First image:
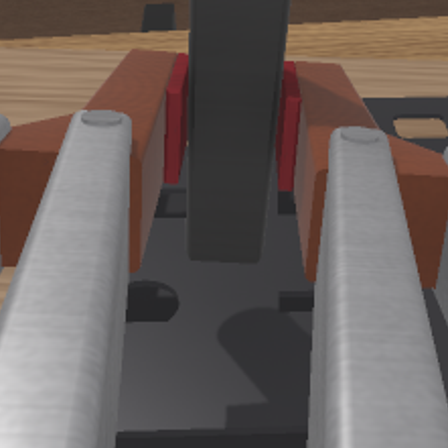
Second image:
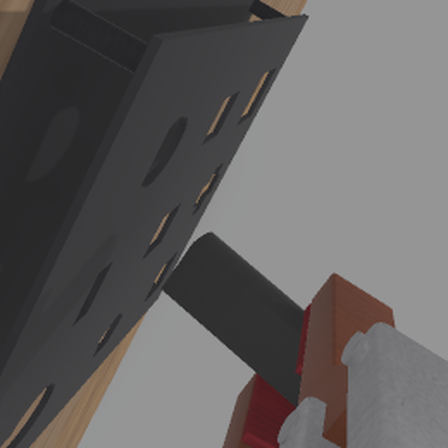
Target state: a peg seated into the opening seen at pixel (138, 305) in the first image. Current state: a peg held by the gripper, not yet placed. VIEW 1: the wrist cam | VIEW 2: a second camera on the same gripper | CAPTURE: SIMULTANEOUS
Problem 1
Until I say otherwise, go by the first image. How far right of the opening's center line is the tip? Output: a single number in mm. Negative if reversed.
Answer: 17.9
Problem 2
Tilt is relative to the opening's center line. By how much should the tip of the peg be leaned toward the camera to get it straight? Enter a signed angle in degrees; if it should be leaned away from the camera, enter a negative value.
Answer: 13°
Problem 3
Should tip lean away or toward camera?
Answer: toward
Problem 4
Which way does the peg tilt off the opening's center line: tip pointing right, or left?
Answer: Left
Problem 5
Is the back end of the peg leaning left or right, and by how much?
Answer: Right, 4°
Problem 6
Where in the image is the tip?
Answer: (224, 245)
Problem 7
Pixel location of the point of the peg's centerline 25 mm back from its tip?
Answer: (231, 145)
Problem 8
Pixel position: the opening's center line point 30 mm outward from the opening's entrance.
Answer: (120, 174)
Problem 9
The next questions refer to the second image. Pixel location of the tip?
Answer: (187, 260)
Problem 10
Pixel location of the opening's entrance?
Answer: (164, 151)
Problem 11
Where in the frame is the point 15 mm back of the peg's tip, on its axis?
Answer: (242, 308)
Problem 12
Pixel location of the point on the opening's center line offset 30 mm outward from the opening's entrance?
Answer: (297, 226)
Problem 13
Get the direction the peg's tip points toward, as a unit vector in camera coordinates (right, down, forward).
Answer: [-0.78, -0.62, 0.12]
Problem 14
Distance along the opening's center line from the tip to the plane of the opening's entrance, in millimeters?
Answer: 14.0 mm
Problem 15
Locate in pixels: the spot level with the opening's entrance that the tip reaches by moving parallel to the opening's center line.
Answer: (126, 227)
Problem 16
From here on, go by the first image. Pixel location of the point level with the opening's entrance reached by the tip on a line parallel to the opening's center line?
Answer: (228, 303)
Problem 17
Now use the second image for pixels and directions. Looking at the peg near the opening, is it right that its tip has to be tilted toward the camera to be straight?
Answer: Yes
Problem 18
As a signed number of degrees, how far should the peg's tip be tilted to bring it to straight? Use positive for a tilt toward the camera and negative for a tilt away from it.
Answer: +9°
